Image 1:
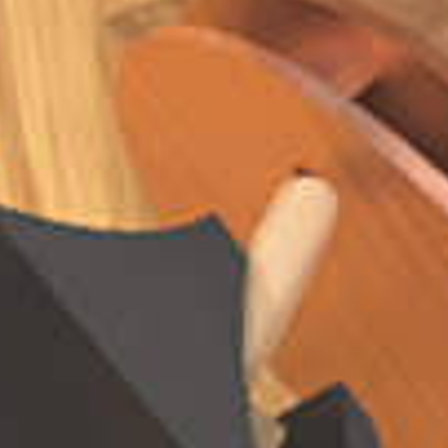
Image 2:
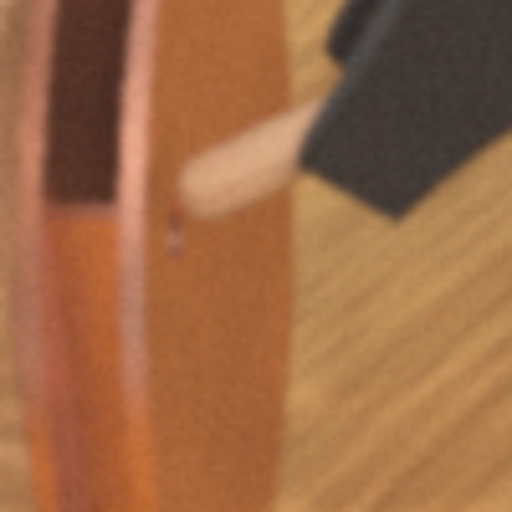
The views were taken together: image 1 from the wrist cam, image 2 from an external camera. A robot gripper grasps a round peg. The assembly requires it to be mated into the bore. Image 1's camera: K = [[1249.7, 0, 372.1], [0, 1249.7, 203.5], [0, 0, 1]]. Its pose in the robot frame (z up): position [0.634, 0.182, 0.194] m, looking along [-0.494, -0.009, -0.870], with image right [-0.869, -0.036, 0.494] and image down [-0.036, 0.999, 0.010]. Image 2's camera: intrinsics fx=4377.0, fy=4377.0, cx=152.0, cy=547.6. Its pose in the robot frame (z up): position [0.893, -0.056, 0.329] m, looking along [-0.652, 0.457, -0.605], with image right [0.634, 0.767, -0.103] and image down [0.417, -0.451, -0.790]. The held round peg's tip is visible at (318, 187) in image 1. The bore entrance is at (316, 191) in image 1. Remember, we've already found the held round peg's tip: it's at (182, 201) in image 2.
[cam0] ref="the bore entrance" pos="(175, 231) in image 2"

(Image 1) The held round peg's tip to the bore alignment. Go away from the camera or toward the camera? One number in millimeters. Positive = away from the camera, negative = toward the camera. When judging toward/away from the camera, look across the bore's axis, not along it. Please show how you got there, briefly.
Image 1: tip at (318, 187), bore at (316, 191)
Image 2: tip at (182, 201), bore at (175, 231)
Let g be the gap along the axis, d the offset away from image 1's camera, and s the offset downward in image 1
s ≈ -0.3 mm
In image 1 it looks -0.5 mm out along the axis: 0.93 g + 0.36 d = -0.5
In image 2 it looks -3.3 mm across the axis (down is positive): 0.62 d - 0.78 s = -3.3
Solving: g = 1.7 mm, d = -5.7 mm
Answer: 5.7

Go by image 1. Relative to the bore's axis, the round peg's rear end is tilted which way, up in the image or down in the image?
down

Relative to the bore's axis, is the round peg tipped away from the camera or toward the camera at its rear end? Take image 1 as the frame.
toward
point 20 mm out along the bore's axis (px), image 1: (187, 306)
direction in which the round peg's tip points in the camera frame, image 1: [0.33, -0.69, 0.65]
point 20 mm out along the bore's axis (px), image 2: (357, 233)
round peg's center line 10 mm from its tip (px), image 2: (263, 162)
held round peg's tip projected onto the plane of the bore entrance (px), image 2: (167, 201)
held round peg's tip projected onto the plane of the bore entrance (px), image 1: (328, 178)
